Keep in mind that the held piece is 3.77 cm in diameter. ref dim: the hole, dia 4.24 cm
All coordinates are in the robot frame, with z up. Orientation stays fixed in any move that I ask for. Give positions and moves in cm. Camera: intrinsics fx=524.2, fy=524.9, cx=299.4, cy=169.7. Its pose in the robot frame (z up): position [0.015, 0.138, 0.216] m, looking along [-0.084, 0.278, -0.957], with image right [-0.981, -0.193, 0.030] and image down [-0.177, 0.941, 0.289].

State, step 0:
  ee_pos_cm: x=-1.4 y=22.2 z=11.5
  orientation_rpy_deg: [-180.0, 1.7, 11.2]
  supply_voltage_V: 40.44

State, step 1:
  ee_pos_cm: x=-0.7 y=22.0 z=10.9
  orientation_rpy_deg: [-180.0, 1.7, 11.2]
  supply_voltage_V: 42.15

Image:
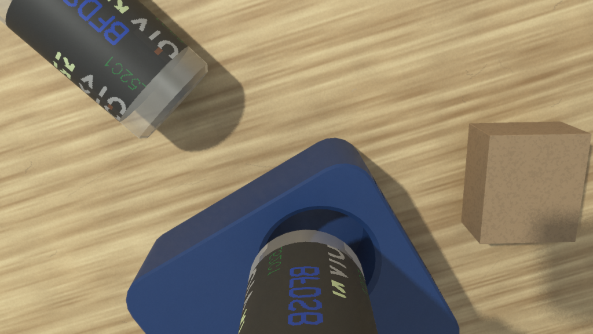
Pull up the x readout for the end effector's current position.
-0.7

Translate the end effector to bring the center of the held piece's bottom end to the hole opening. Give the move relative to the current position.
x=-0.7 y=0.3 z=-2.0

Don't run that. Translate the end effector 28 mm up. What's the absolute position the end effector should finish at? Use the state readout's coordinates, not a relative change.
x=-0.7 y=22.0 z=13.7

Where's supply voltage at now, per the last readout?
42.15 V
